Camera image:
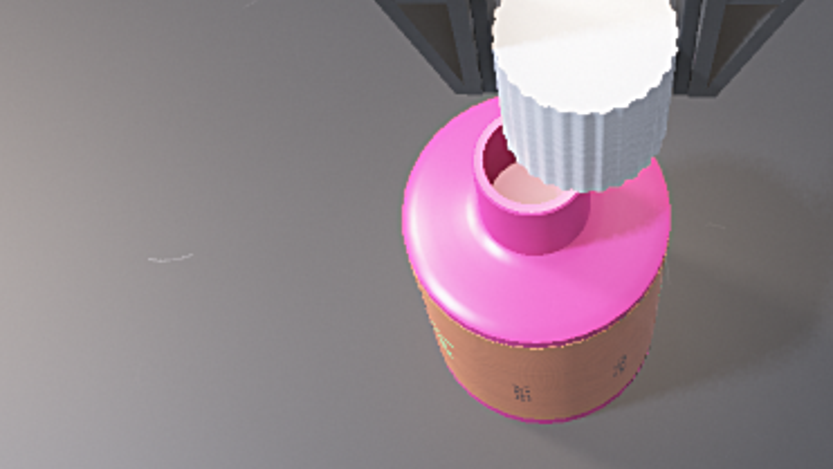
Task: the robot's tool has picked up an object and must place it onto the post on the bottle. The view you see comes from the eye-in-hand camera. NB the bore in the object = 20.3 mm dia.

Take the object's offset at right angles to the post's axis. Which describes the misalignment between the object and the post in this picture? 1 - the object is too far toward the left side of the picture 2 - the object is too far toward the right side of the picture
2
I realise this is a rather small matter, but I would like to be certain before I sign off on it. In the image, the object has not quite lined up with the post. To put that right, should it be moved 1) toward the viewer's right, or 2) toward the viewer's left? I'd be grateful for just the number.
2
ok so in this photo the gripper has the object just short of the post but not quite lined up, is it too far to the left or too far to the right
too far to the right
